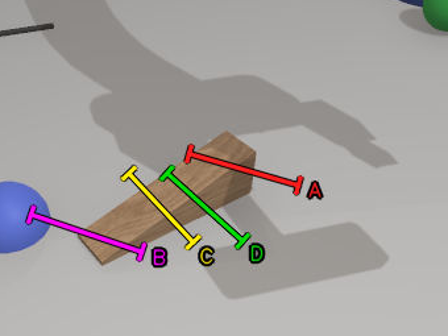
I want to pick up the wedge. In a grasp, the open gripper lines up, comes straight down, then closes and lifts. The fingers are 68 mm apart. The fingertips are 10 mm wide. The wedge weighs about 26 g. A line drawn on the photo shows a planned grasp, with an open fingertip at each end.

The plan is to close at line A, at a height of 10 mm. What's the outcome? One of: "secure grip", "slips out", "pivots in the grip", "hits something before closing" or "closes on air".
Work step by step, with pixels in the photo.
Open fingertips: [189, 153] and [298, 185]
Way in: clear.
The fingers overlap it by 20 mm from their tips.
They meet a corner or a slope.
That's too steep for friction to hold.
Answer: slips out
